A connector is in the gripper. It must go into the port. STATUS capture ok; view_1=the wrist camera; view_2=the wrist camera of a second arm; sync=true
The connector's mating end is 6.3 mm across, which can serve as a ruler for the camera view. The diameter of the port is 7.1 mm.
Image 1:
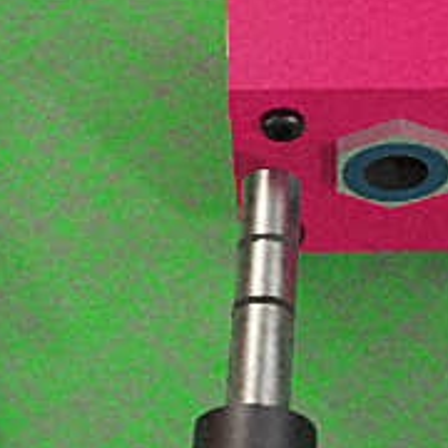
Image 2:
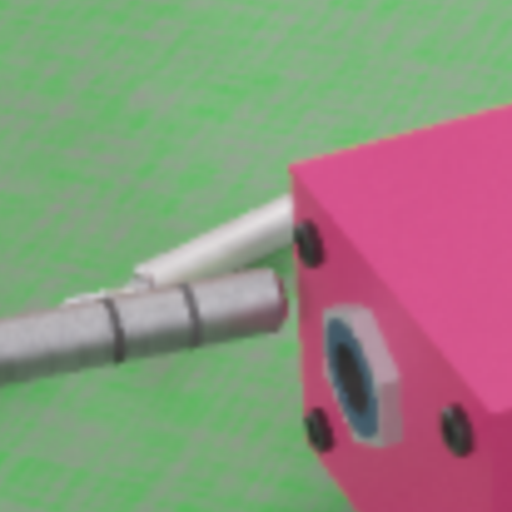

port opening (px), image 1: (396, 173)
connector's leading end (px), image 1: (272, 179)
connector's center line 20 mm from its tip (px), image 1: (261, 341)
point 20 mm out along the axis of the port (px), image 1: (403, 339)
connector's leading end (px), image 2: (279, 298)
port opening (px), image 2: (351, 378)
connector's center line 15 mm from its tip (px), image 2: (130, 327)
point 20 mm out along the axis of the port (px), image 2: (151, 440)
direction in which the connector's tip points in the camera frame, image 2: [0.92, -0.22, 0.33]
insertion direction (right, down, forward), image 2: [0.90, -0.30, 0.32]
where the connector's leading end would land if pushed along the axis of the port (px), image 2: (293, 294)
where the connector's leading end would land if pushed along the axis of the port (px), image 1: (272, 168)

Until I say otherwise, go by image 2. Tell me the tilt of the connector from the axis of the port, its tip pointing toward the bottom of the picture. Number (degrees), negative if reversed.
5.0

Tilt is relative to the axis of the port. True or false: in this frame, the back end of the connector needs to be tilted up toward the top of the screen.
False

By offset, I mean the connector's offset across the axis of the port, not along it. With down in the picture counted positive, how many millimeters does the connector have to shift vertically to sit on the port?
9.2 mm

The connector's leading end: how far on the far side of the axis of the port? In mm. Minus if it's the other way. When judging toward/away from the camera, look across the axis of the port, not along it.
9.7

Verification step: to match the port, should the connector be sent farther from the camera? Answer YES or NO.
NO
